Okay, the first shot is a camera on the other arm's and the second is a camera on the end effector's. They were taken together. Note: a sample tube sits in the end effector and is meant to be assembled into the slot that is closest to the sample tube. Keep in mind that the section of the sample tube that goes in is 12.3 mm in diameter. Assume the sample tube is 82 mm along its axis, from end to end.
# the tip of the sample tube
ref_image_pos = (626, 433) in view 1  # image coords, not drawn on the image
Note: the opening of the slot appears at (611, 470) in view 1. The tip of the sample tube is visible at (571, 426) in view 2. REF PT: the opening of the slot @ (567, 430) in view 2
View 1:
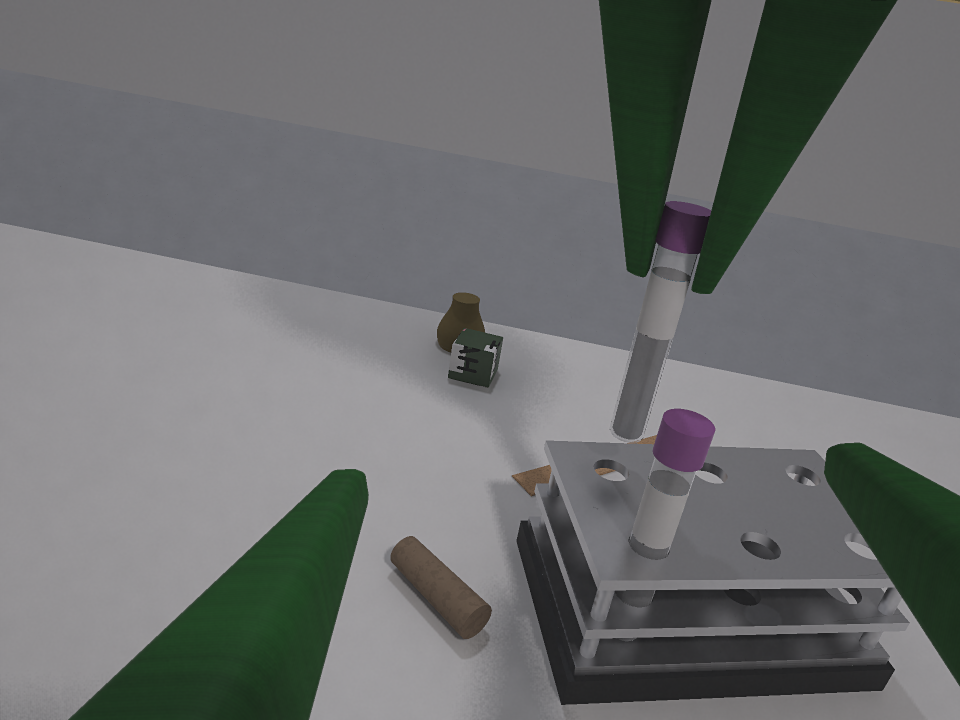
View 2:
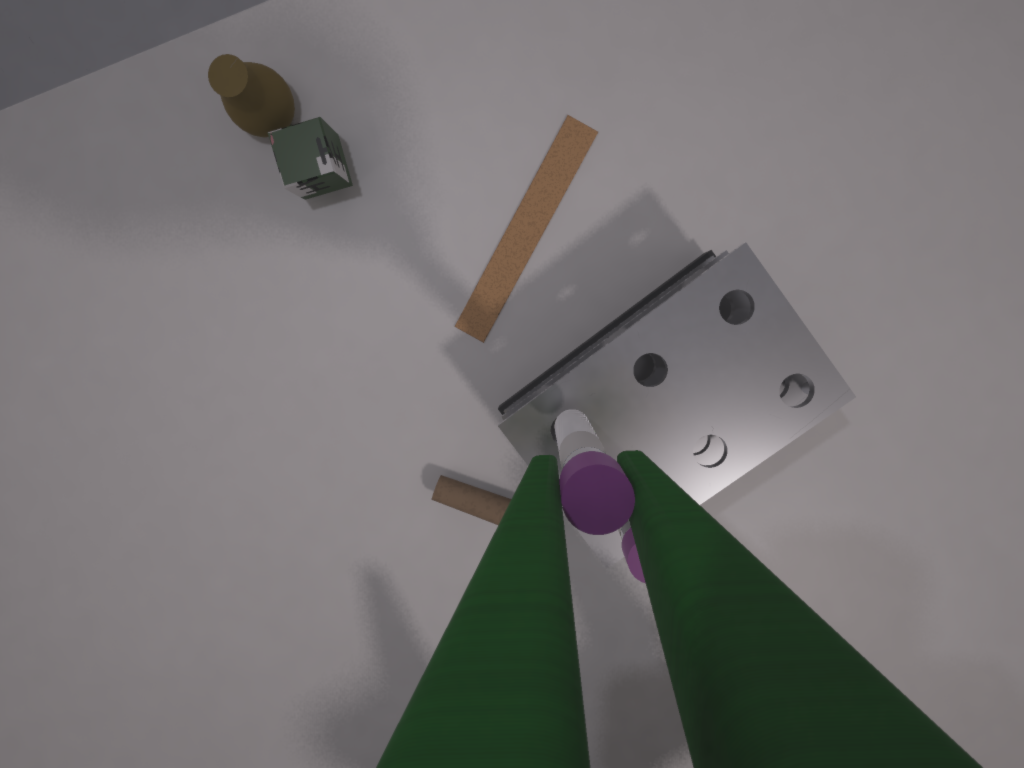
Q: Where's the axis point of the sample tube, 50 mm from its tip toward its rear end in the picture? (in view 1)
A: (662, 304)
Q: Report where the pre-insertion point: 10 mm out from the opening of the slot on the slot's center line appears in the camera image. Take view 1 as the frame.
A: (617, 446)
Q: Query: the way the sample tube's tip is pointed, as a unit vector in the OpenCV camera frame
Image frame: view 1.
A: [-0.15, 0.88, 0.46]
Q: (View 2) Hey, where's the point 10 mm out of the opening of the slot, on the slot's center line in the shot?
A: (569, 435)
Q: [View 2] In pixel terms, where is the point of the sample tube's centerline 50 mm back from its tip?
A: (584, 461)
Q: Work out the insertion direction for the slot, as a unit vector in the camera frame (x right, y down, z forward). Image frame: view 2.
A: [0.05, -0.11, 0.99]
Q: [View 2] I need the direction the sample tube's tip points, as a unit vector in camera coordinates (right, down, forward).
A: [0.05, -0.11, 0.99]
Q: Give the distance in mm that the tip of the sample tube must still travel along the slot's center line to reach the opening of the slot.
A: 13.6 mm
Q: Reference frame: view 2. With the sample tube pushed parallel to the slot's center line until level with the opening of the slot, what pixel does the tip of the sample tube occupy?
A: (569, 419)
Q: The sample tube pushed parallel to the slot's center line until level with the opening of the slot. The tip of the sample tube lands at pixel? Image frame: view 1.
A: (617, 465)
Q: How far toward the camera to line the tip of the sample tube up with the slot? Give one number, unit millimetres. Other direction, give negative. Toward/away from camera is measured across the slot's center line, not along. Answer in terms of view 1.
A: 4.1
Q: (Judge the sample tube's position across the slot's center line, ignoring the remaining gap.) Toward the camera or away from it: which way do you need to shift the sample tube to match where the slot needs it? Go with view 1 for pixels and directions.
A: Toward
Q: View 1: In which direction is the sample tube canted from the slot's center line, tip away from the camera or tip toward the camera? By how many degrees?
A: 0°
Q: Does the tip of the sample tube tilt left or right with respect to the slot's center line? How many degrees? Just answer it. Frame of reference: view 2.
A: 0°
